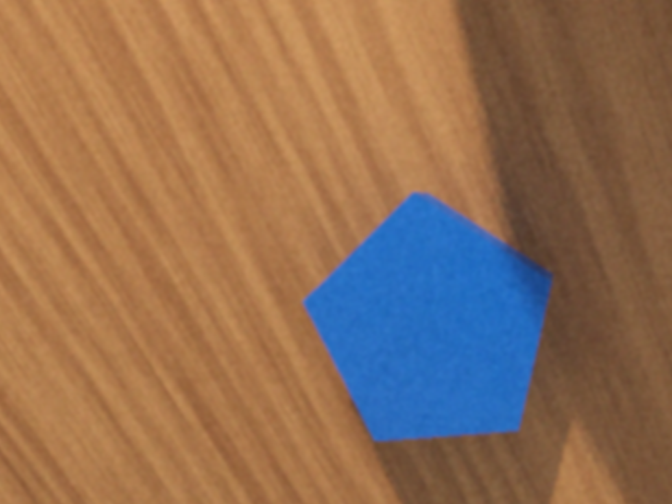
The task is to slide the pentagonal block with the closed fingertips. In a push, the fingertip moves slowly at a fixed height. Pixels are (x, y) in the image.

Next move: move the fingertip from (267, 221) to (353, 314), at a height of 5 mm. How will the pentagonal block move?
It slides, and turns counterclockwise by about 15° (seen from above).
